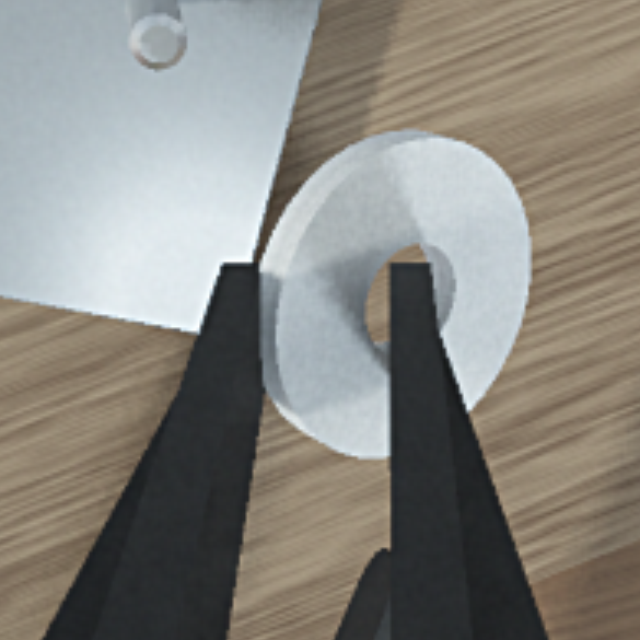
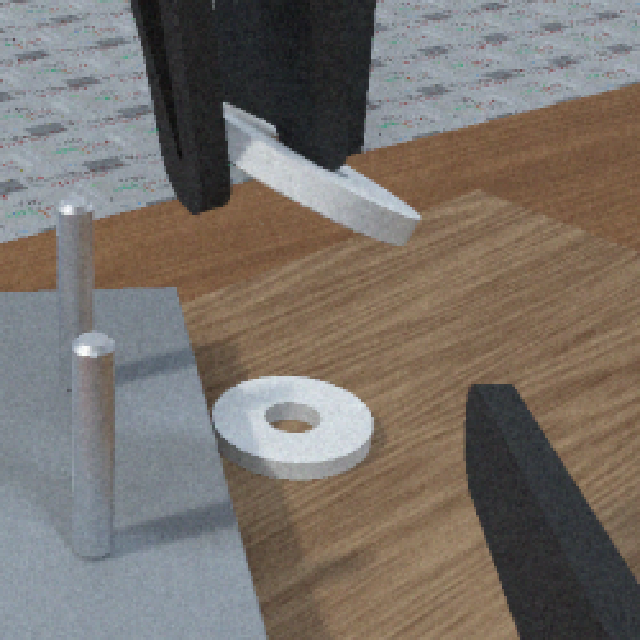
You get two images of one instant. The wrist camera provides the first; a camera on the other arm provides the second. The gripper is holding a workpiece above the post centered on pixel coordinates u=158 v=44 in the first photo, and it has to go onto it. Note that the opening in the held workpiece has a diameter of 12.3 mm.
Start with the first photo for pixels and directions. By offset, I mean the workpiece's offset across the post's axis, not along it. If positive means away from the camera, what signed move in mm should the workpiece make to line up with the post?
-25.9 mm

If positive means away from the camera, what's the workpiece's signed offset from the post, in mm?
+25.9 mm
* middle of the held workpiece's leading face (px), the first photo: [384, 288]
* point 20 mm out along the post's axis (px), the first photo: [165, 85]
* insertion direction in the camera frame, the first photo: [-0.17, -0.29, 0.94]
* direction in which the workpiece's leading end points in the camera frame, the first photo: [-0.63, -0.21, 0.75]
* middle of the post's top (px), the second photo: [93, 339]
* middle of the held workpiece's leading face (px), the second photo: [294, 184]
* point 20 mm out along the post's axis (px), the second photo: [93, 220]
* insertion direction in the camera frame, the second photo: [-0.04, 0.89, 0.45]
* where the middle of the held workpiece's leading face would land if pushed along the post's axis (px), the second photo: [280, 378]
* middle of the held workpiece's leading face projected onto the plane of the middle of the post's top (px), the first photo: [342, 197]

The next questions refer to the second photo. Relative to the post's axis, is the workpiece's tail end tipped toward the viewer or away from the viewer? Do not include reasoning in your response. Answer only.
away

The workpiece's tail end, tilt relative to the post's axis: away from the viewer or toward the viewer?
away
